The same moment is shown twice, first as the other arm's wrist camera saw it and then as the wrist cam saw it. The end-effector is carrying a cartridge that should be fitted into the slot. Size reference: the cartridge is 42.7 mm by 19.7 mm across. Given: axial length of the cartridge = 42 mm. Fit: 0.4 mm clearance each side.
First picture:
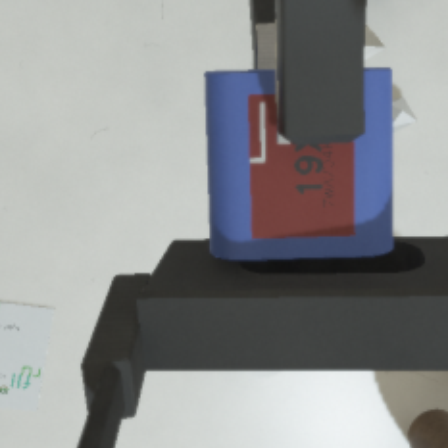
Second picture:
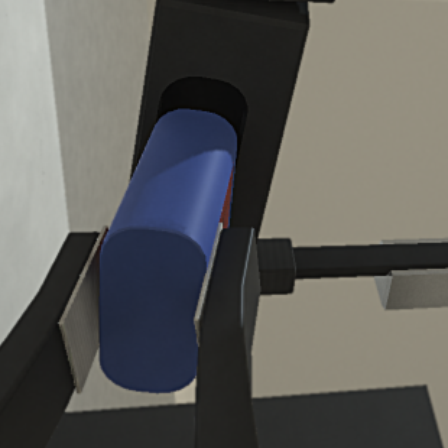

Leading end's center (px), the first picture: (301, 247)
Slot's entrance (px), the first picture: (331, 256)
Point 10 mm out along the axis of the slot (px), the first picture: (330, 216)
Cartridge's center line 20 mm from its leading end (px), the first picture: (299, 163)
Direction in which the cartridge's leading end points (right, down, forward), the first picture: [0.02, 0.99, 0.11]
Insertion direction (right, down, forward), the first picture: [0.03, 0.98, 0.20]
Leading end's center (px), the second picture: (192, 184)
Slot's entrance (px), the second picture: (195, 154)
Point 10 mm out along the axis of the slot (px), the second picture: (190, 180)
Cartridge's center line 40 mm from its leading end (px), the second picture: (152, 308)
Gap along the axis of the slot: 2.5 mm
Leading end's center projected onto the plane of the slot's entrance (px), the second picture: (193, 178)
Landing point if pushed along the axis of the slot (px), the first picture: (301, 257)

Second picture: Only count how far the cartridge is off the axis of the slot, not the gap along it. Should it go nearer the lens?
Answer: Yes

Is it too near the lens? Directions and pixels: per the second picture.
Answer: No

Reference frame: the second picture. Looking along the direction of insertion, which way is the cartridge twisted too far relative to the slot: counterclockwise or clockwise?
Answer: counterclockwise

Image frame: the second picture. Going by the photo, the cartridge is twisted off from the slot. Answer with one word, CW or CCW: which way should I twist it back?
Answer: CW

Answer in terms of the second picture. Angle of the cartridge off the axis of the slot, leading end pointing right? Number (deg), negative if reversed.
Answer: 5

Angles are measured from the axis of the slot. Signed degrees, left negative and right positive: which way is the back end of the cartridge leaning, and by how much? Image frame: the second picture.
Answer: -5°

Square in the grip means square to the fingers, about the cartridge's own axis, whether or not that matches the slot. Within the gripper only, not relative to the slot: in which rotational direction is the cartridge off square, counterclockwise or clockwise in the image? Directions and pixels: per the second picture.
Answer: Clockwise

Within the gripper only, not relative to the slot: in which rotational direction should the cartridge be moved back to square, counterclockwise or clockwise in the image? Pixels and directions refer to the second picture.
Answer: Counterclockwise
